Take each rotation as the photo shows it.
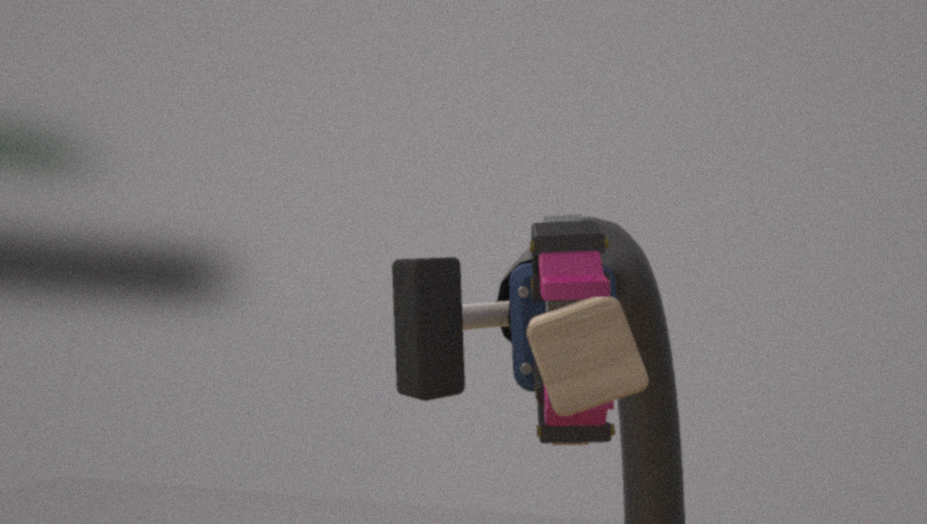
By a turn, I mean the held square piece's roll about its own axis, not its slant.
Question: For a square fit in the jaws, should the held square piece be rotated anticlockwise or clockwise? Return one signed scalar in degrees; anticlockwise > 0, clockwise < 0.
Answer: -18

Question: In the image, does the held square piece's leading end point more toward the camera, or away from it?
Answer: Toward
